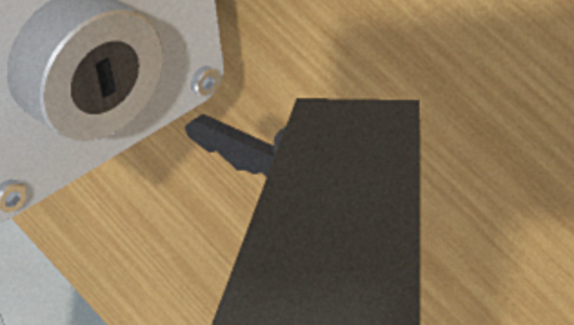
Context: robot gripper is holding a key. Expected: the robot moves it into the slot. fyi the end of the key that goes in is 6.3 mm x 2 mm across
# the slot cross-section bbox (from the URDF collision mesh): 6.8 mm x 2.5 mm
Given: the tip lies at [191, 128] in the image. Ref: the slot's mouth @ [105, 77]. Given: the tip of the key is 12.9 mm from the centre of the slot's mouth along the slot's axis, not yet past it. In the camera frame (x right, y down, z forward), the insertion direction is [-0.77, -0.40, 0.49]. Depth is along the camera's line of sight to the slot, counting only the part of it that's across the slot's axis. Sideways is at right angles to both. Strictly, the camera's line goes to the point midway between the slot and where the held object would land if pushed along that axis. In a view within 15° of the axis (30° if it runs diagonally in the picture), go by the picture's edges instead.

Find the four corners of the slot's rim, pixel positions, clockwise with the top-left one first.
[94, 63], [108, 56], [116, 91], [102, 99]

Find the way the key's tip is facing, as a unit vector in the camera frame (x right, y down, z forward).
[-0.75, -0.25, 0.61]

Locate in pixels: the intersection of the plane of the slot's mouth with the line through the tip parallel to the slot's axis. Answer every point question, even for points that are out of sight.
[137, 93]

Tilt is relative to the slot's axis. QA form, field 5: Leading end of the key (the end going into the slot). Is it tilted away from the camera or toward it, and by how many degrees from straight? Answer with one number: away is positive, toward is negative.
10°

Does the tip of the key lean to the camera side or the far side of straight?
It leans to the far side, by 10°.

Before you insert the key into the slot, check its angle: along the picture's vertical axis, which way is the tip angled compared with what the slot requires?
Down

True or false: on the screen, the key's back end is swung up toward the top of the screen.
True

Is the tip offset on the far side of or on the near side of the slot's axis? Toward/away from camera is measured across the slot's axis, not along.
Far side

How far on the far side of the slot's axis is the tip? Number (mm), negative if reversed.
8
